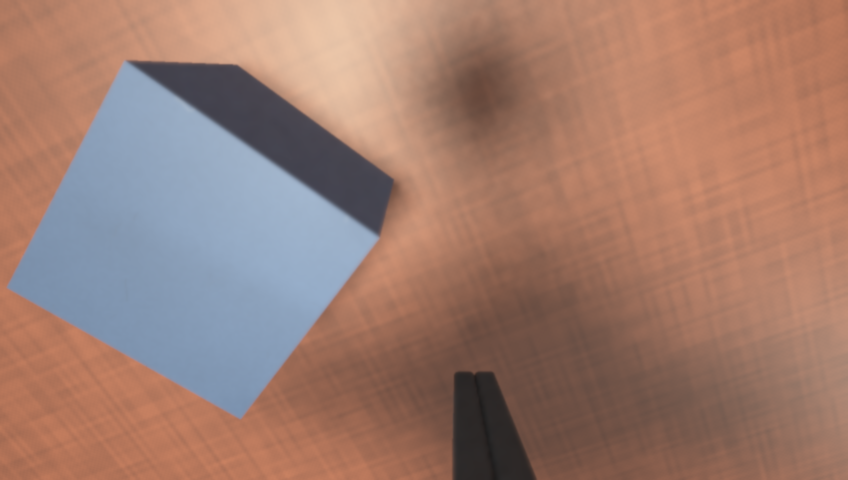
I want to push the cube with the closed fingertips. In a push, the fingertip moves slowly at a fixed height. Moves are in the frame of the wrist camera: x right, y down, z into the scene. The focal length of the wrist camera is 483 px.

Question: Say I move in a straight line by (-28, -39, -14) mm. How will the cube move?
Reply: It slides, and turns counterclockwise by about 35° (seen from above).

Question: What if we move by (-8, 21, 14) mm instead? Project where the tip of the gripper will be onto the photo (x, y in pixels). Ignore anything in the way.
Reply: (429, 469)

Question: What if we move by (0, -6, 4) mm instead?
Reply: (470, 362)

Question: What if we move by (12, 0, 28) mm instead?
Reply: (509, 363)
